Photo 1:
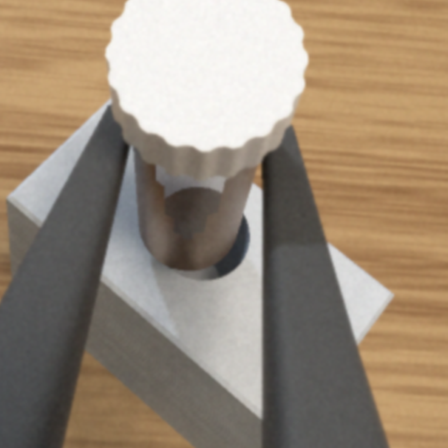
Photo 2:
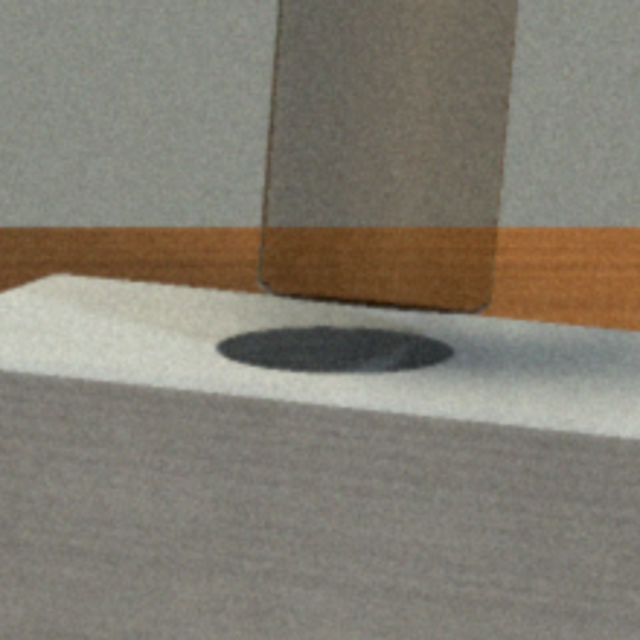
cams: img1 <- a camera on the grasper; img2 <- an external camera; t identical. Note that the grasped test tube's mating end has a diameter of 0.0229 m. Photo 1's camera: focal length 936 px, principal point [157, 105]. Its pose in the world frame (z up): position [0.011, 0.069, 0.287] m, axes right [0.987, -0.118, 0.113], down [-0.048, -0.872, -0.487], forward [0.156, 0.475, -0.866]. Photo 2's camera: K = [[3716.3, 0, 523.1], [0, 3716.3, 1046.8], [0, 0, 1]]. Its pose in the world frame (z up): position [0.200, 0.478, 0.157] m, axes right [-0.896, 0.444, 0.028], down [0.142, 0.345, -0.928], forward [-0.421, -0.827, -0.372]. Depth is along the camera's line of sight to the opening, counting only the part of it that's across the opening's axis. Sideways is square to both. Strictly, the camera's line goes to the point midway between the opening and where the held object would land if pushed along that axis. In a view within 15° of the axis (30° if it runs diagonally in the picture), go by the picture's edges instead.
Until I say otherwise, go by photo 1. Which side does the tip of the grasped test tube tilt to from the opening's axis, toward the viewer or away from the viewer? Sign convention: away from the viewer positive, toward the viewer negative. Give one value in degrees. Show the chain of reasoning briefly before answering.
Tip at [188, 222]
50 mm back along its center line: [196, 148]
If it were straight, that would be at [226, 120]
The difference has a component of 36.2 px toward the viewer
At about 4.79 px/mm, that's 36.2 / 4.79 = 7.6 mm
Its top leans asin(7.6 / 50) = 9° that way, so its tip points away from the viewer
Answer: 9
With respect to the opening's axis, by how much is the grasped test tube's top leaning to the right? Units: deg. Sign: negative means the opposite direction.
-4
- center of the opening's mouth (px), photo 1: [200, 232]
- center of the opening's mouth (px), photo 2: [335, 349]
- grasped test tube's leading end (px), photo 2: [372, 304]
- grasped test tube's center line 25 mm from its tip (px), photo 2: [394, 40]
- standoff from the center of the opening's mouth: 4.4 mm
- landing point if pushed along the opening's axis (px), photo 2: [372, 349]
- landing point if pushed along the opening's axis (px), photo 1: [185, 229]
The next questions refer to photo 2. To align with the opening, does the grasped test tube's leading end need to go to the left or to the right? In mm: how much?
left, 3.6 mm
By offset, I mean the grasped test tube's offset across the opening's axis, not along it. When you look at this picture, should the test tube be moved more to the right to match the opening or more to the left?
left
